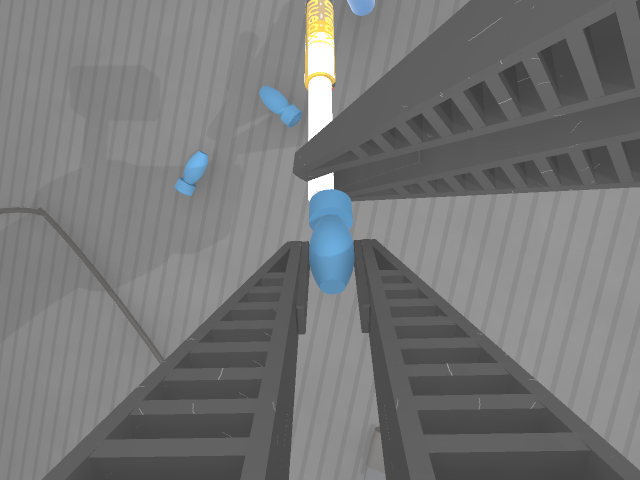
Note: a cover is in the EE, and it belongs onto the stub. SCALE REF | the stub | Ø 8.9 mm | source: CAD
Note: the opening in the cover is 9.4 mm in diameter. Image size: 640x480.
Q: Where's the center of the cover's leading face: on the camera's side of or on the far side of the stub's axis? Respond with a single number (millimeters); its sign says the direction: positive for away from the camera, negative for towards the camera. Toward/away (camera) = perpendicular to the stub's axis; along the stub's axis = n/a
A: 0
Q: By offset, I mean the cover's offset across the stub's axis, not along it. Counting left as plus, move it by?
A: 3 mm
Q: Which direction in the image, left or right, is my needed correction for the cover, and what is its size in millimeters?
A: Left, 3 mm
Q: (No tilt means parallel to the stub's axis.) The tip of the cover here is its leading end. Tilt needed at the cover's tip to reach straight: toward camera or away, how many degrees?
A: Toward, 11°
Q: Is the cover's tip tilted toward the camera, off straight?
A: No.
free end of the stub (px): (321, 198)
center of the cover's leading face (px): (330, 203)
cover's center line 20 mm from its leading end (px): (331, 250)
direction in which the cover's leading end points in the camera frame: [0.00, -0.77, 0.64]
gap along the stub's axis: 2 mm
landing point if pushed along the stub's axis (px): (330, 197)
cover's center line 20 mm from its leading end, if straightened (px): (331, 257)
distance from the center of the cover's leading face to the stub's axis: 3 mm
